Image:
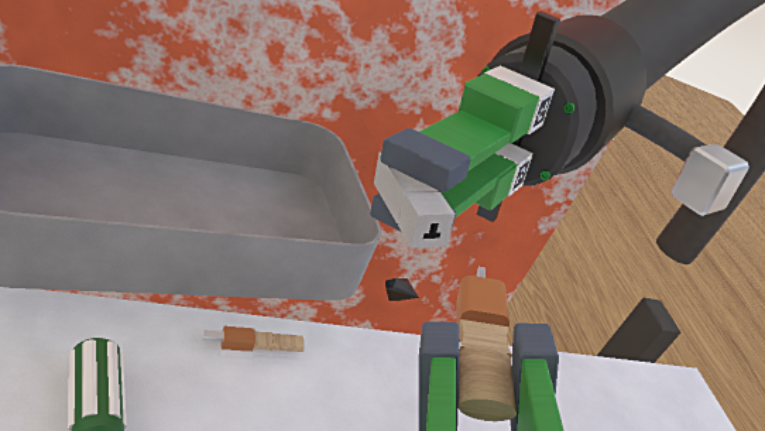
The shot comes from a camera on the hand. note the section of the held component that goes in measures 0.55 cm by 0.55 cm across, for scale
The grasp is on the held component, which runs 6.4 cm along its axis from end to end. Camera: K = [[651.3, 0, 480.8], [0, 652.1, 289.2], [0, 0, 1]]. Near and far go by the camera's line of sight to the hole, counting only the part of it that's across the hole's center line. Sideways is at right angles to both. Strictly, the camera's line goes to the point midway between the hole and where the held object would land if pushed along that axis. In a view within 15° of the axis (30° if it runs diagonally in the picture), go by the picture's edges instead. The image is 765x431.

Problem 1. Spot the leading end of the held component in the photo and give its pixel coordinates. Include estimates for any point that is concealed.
[480, 274]
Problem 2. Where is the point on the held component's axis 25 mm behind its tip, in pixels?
[482, 317]
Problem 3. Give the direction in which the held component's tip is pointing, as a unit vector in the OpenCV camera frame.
[-0.03, -0.51, 0.86]
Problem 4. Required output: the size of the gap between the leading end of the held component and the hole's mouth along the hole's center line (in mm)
20.4
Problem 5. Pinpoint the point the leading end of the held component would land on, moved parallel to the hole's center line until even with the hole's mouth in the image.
[454, 236]
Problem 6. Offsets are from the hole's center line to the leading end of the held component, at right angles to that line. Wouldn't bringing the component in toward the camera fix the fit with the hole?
Yes
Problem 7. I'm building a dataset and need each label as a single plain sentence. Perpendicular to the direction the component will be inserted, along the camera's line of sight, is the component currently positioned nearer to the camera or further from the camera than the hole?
It is positioned further from the camera.
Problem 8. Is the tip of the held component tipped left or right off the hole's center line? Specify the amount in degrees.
15° right
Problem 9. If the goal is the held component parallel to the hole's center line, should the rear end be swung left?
No
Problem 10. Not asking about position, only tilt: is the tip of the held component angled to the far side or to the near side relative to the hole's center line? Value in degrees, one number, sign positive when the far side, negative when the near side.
22
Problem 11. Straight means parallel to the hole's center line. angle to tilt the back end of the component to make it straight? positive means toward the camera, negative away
-22°
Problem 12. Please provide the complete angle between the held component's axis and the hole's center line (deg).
27
